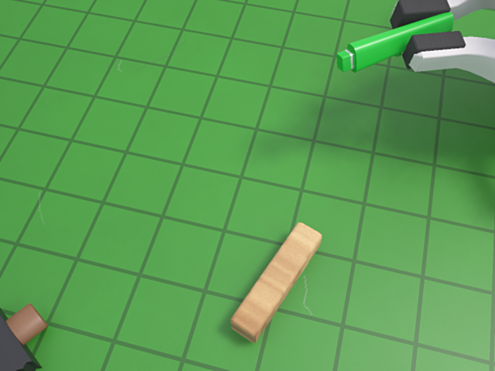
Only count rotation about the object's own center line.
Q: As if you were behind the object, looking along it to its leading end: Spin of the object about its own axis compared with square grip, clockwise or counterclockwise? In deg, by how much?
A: clockwise, 24°
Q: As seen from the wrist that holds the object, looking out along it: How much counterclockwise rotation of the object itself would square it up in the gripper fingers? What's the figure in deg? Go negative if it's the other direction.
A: 24
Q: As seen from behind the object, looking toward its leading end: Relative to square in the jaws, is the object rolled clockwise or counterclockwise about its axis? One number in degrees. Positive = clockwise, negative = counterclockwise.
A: 24
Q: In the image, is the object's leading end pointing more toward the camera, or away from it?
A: toward
